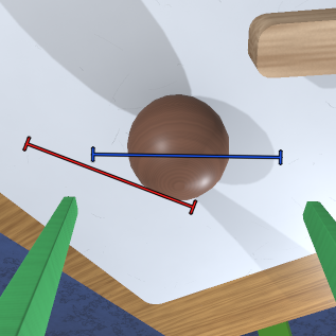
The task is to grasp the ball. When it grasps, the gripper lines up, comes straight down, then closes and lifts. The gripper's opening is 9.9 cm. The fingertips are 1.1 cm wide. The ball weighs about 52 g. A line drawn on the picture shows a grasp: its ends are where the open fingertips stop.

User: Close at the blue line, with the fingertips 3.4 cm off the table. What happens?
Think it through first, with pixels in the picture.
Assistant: Open fingertips: (92, 154) and (280, 157)
Way in: clear.
The fingers overlap it by 2.1 cm from their tips.
Width at the pads: 5.3 cm
Once gripped, the pads press on it about 10° from head-on.
Weight: about 52 g
Center of mass: (177, 145), 0.1 cm horizontally from the middle of where it's gripped
The pads can hold that.
Answer: It's held firmly, and lifts cleanly.
